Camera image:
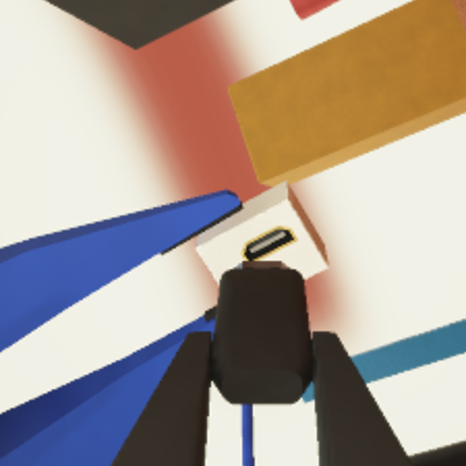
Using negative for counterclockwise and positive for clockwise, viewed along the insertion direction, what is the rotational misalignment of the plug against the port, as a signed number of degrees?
+30°
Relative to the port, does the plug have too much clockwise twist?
Yes.
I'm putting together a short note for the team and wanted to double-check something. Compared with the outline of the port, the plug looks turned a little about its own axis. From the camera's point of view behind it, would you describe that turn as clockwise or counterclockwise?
Clockwise
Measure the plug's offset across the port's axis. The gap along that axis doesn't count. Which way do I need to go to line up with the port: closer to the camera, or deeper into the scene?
Deeper into the scene.
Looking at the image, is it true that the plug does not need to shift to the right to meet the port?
No
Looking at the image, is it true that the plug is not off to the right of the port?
Yes
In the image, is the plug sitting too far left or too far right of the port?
Left
